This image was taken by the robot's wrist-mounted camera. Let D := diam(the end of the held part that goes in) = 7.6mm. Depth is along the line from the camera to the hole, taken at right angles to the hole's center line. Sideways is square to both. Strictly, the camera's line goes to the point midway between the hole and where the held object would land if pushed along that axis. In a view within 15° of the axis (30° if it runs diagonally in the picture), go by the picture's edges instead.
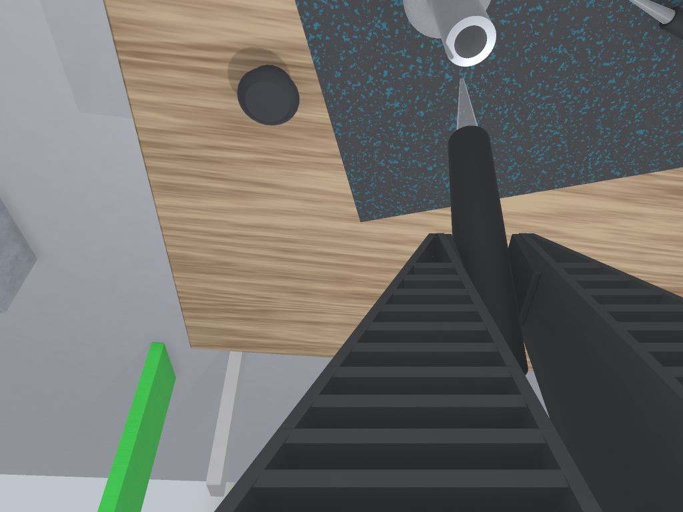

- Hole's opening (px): [470, 42]
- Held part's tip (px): [461, 79]
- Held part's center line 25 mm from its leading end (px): [465, 115]
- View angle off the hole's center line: 27°
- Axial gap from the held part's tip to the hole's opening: 8.2 mm
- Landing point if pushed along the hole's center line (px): [458, 69]
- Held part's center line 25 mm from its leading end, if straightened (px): [475, 117]

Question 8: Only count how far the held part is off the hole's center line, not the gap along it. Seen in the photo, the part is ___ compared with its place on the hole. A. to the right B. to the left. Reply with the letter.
B

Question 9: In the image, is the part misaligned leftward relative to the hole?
Yes

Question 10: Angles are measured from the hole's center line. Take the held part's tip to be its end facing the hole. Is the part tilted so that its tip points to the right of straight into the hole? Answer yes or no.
yes

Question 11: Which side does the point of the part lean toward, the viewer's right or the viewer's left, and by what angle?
The viewer's right, 6°

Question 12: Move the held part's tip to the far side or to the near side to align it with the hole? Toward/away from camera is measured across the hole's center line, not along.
Near side

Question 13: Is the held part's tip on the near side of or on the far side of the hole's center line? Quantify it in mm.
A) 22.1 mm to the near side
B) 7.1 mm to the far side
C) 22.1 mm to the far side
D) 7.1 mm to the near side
B

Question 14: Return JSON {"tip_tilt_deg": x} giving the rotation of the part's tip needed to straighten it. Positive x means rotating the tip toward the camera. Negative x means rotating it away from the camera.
{"tip_tilt_deg": 6}

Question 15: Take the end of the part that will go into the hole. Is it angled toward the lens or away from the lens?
Away from the lens
